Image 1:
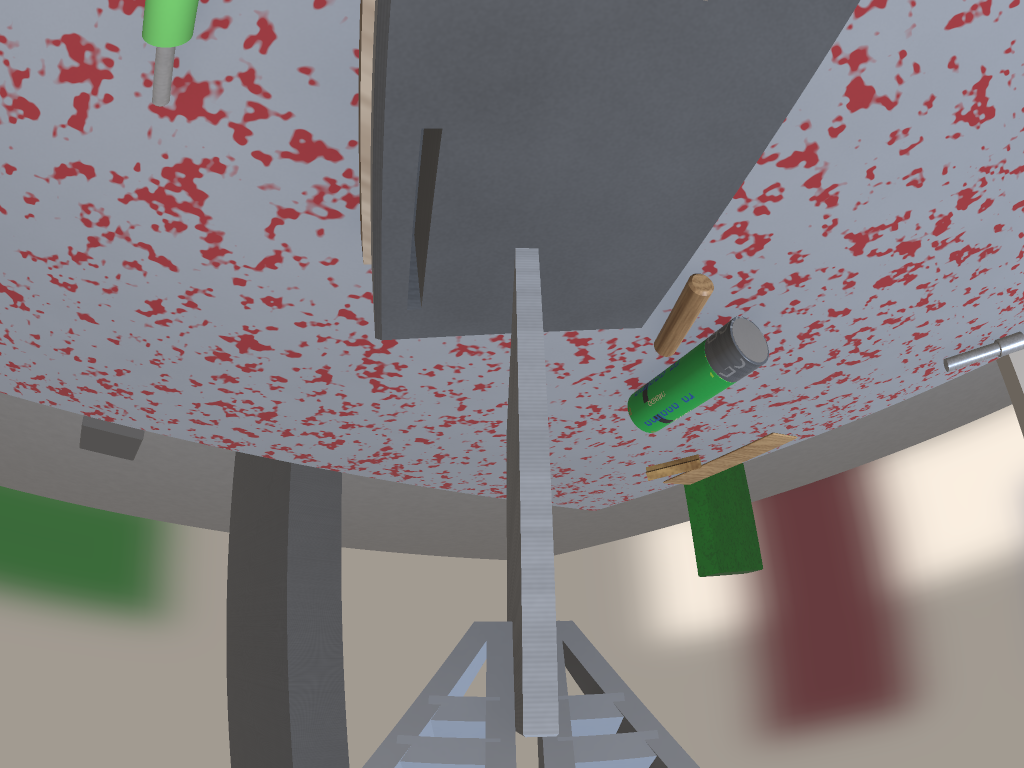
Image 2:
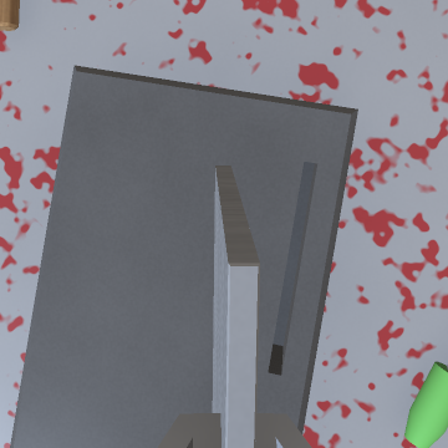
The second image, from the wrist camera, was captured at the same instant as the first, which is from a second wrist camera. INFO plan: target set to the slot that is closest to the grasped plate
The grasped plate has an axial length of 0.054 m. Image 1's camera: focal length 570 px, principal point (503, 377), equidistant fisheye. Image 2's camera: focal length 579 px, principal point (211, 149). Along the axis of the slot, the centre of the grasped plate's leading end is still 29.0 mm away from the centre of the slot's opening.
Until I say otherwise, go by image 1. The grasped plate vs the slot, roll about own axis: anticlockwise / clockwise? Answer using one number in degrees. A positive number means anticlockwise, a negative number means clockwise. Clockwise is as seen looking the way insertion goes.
+9
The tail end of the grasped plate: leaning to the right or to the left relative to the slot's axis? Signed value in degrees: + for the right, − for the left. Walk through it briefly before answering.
Leading end at (518, 363)
50 mm back along its center line: (524, 698)
If it were straight, that would be at (579, 690)
The difference has a component of 58.3 px to the left
At about 7.75 px/mm, that's 58.3 / 7.75 = 7.5 mm
Its tail end leans asin(7.5 / 50) = 9° that way, so its leading end points to the right
Final answer: -9
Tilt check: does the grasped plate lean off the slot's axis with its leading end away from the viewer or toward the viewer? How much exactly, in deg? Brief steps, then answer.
If it were straight, the grasped plate would be seen about 64° from end-on
It's seen about 55° from end-on
Its tail end leans 64 - 55 = 9° toward the viewer, so its leading end points away from the viewer
Final answer: 9° away
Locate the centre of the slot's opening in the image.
(420, 235)
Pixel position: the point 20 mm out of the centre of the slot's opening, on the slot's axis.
(430, 327)
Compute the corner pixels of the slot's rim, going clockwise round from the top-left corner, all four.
(421, 128), (442, 128), (421, 309), (407, 310)
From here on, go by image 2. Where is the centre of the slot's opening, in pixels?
(292, 268)
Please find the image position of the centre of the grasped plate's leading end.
(221, 296)
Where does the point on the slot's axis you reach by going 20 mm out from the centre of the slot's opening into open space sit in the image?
(292, 287)
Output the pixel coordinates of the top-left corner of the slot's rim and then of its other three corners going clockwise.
(304, 161), (317, 163), (281, 375), (267, 372)
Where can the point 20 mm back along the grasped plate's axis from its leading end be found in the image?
(225, 347)
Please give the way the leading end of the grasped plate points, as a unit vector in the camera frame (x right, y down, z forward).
[-0.02, -0.14, 0.99]
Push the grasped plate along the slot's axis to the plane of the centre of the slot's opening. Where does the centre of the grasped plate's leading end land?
(236, 268)
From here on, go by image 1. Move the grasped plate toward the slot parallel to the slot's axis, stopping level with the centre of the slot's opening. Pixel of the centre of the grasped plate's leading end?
(491, 225)
